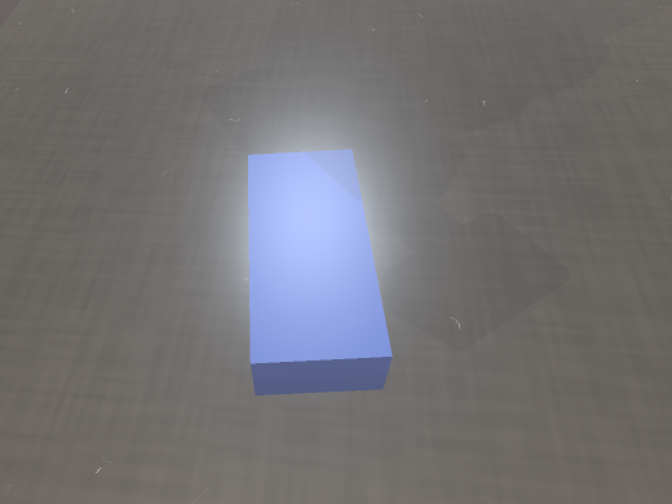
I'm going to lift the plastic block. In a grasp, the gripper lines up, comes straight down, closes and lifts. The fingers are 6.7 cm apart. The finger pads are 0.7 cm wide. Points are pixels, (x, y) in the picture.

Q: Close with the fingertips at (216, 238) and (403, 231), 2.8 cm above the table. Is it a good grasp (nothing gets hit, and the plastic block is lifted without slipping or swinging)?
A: No.
